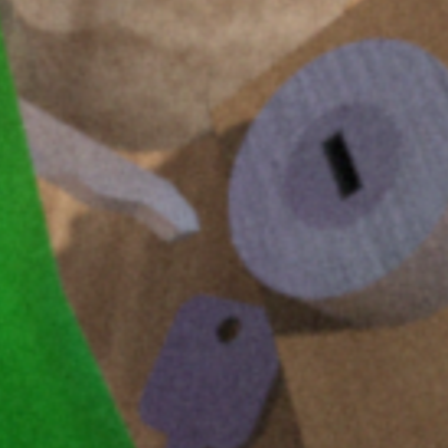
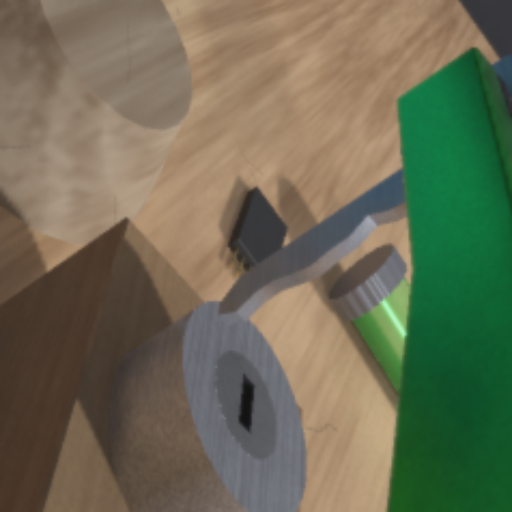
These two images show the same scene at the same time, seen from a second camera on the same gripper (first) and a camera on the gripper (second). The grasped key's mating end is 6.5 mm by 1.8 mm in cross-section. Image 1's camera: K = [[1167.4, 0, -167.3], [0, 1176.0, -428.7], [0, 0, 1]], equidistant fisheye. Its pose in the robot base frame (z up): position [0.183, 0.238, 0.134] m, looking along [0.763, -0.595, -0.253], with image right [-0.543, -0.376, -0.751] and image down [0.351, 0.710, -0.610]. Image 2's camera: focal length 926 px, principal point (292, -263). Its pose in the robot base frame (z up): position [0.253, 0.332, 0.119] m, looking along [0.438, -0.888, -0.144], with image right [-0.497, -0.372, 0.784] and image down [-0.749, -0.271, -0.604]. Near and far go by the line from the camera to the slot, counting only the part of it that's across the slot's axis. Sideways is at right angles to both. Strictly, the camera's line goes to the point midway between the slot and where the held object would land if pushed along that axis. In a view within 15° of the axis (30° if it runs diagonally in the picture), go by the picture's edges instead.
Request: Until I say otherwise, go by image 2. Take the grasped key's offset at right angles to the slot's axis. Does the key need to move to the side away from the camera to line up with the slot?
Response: Yes
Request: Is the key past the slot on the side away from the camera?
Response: No
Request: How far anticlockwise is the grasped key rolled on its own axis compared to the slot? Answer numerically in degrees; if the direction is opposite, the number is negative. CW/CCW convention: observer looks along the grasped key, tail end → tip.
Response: 1
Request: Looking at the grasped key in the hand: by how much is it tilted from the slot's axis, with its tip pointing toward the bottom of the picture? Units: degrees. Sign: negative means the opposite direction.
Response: 0
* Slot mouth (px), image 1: (341, 165)
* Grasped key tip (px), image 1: (189, 226)
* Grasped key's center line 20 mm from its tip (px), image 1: (41, 147)
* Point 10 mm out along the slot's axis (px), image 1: (283, 127)
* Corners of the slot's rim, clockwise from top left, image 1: (320, 143), (341, 129), (363, 187), (342, 201)
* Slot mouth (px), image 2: (246, 403)
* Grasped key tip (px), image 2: (223, 313)
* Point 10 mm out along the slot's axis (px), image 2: (307, 363)
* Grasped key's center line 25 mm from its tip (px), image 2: (383, 207)
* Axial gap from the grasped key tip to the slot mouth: 7 mm
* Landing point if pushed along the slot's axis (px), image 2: (181, 341)
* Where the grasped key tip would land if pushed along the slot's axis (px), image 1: (232, 248)
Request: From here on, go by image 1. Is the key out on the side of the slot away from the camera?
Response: Yes
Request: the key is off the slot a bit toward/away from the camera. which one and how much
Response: away, 6 mm
